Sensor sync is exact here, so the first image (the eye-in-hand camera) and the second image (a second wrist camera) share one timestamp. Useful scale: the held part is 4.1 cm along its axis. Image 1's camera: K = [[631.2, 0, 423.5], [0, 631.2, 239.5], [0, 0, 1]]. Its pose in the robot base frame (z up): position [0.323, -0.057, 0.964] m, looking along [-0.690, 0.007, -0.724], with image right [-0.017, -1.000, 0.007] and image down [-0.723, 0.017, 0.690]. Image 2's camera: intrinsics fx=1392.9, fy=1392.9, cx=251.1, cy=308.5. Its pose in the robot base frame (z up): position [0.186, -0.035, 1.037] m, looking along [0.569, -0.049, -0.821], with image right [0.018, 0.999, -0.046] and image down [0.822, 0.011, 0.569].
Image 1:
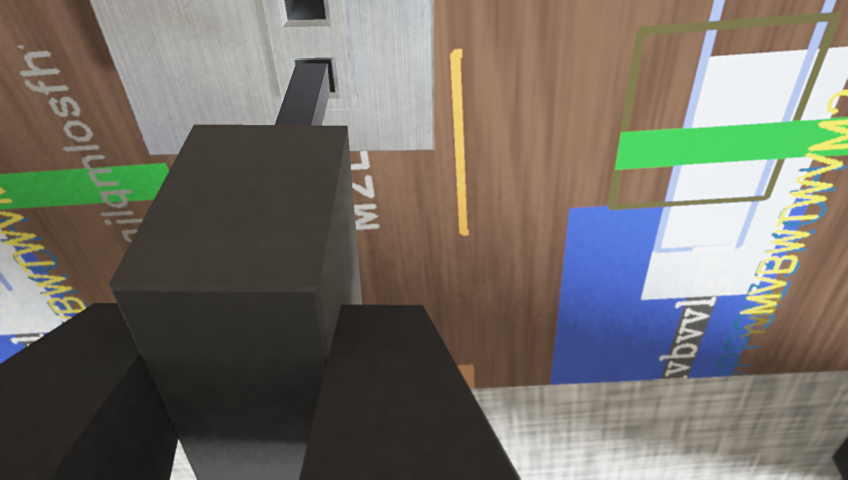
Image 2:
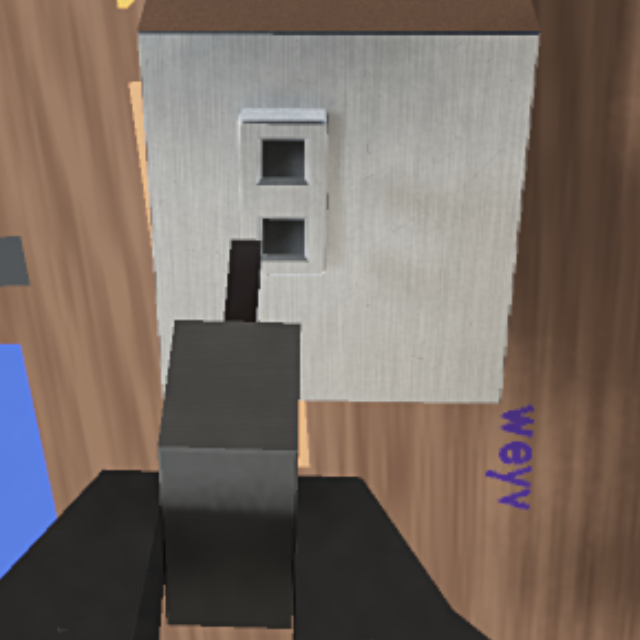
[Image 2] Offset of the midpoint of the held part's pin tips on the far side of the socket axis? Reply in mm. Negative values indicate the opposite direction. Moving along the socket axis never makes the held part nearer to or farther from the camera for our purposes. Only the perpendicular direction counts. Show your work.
Image 2: tip at x=246, y=293, socket at x=282, y=201
Image 1: tip at x=318, y=122, socket at x=309, y=42
Let g be the gap along the axis, d the offset away from image 2's camera, and s the offset to the right in image 2
s ≈ -3.8 mm
In image 2 it looks 11.2 mm out along the axis: 0.5 g + 0.86 d + 0.02 s = 11.2
In image 1 it looks 8.8 mm out along the axis: 0.47 g - 0.84 d + 0.26 s = 8.8
Solving: g = 21.7 mm, d = 0.5 mm
Answer: 0.5
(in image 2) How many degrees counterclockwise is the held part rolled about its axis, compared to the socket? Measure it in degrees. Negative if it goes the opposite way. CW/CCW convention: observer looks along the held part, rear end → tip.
-1
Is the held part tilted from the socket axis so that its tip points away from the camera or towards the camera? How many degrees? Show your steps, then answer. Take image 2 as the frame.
If it were straight, the held part would be seen about 34° from end-on
It's seen about 37° from end-on
Its rear end leans 37 - 34 = 3° away from the camera, so its tip points towards the camera
Answer: Towards, 3 degrees
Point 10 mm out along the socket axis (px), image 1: x=300, y=76
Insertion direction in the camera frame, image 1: [-0.01, -0.69, 0.72]
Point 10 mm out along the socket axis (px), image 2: x=280, y=241
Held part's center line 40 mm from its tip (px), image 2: x=229, y=537
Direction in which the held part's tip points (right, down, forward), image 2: [0.04, -0.61, 0.79]
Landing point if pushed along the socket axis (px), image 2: x=254, y=202
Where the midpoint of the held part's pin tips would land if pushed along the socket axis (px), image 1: x=335, y=41
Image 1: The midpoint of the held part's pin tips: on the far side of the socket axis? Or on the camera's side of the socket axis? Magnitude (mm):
Camera's side, 1.4 mm
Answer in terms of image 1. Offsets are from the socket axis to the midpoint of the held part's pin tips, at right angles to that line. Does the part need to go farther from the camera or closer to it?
Farther from the camera, by 1.4 mm.
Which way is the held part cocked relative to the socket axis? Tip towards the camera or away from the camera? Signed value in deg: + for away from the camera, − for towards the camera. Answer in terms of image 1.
2
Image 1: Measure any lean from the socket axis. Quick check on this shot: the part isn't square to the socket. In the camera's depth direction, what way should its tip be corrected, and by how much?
Toward the camera, 2°
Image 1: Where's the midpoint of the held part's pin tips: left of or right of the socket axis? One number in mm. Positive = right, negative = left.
3.6
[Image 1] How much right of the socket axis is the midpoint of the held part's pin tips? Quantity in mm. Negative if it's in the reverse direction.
3.6
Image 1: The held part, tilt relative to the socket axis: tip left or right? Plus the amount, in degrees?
Right, 1 degree
